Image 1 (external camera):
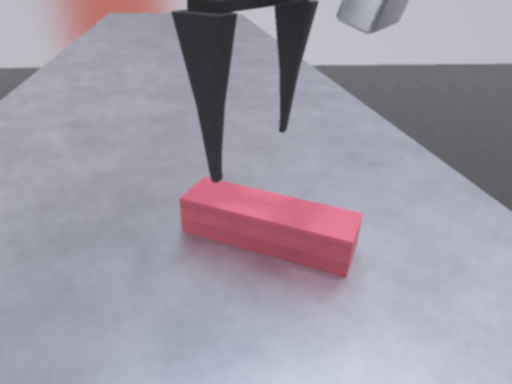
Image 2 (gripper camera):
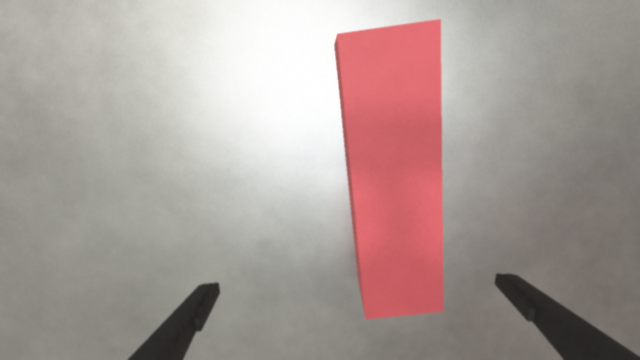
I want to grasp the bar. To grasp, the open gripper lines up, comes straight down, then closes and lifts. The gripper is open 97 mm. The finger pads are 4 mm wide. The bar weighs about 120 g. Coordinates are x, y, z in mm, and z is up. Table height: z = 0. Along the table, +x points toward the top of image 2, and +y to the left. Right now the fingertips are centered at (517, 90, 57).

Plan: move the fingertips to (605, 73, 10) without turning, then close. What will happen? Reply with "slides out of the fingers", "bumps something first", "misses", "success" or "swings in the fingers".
slides out of the fingers

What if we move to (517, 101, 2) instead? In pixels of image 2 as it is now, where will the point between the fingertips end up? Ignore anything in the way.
(324, 217)
